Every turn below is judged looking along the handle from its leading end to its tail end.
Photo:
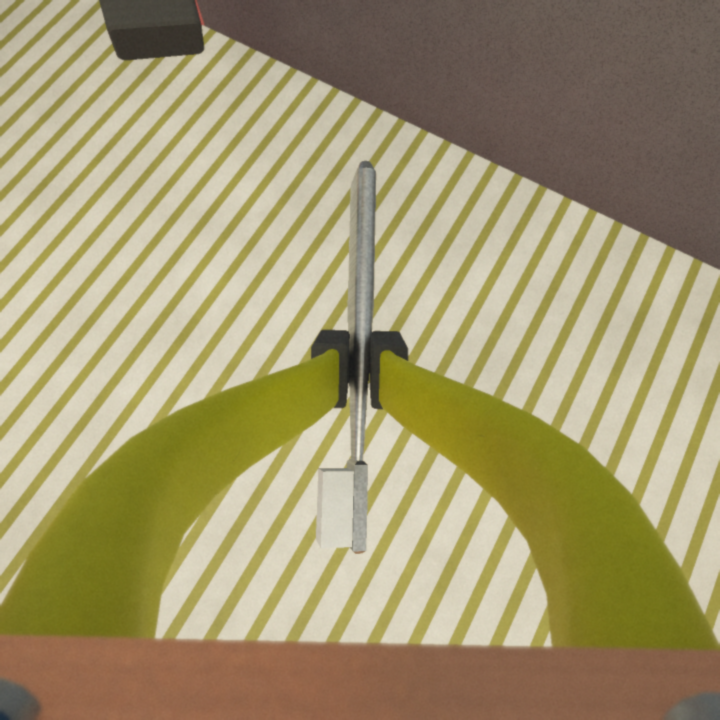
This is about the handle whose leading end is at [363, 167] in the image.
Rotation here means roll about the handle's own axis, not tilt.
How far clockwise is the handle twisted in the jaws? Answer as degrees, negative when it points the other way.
-14
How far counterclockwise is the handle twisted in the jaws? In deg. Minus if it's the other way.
+14
